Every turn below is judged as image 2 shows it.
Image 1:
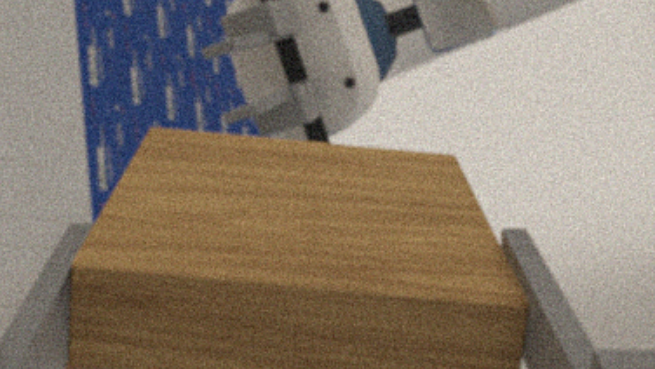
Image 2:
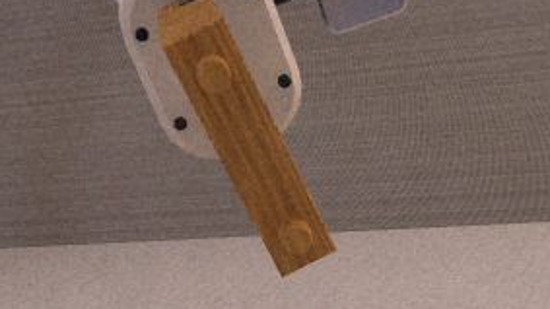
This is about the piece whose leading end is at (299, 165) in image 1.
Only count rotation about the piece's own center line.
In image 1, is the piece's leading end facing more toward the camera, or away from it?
away

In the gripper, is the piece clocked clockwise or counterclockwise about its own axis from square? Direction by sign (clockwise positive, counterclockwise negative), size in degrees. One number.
-5

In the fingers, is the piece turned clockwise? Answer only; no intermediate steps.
no
